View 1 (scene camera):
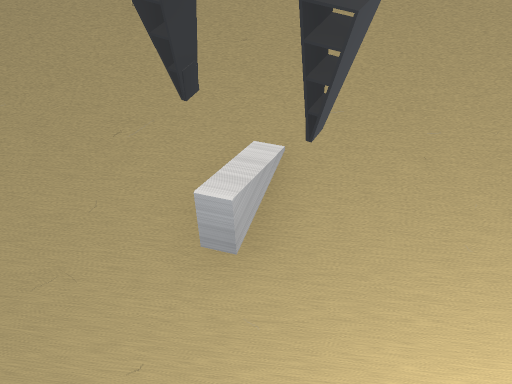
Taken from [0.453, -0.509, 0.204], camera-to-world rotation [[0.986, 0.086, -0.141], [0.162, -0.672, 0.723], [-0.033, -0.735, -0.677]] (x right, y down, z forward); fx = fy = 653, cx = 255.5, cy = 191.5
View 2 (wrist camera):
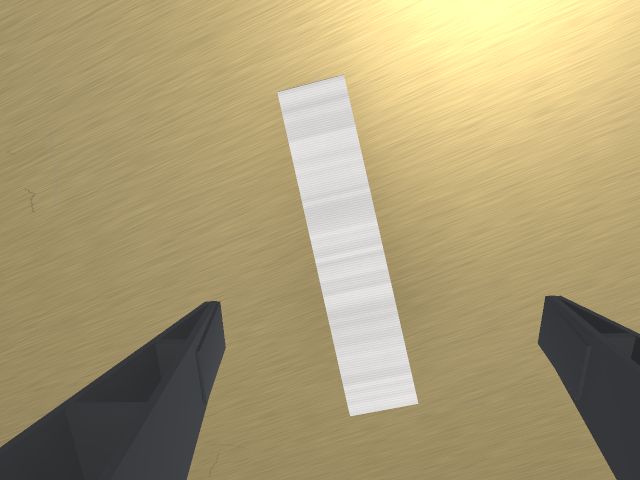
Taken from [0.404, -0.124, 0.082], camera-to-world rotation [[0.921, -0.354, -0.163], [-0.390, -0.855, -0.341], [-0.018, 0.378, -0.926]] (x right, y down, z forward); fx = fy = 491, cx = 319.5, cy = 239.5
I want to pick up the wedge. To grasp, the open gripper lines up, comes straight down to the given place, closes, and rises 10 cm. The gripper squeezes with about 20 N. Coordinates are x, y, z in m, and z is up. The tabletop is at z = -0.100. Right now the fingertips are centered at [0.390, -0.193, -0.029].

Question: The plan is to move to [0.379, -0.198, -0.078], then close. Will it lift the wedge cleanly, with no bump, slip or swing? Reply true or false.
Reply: true

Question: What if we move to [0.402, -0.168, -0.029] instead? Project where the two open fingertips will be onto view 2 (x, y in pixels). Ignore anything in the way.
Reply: [221, 229] and [566, 222]

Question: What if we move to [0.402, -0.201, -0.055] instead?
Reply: [285, 291] and [551, 287]
